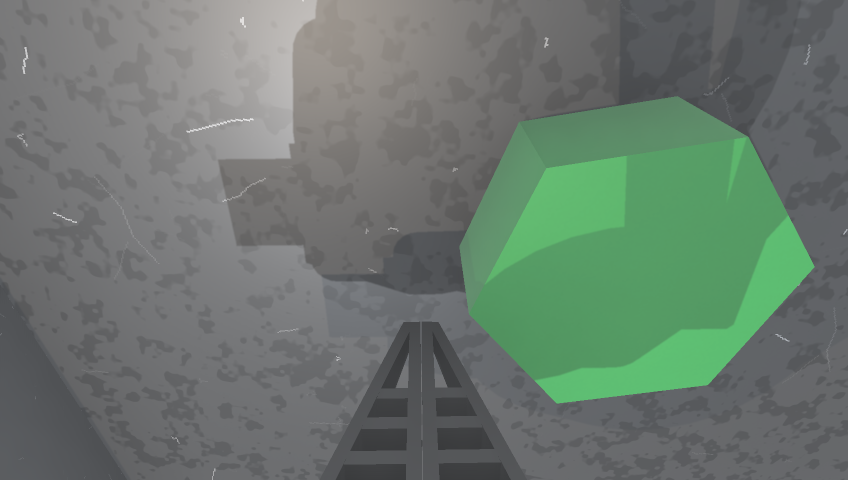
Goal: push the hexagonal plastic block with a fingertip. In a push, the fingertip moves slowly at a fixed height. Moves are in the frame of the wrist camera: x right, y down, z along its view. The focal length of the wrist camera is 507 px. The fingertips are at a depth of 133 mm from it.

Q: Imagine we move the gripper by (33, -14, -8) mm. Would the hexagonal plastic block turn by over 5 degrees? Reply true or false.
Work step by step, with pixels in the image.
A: The push goes from (420, 329) to (553, 278).
In the image, it goes mostly right.
The center of mass is at (614, 255).
The push's line passes through the center of mass.
Pushing right, through the center of mass, slides it with almost no turn.
Answer: false
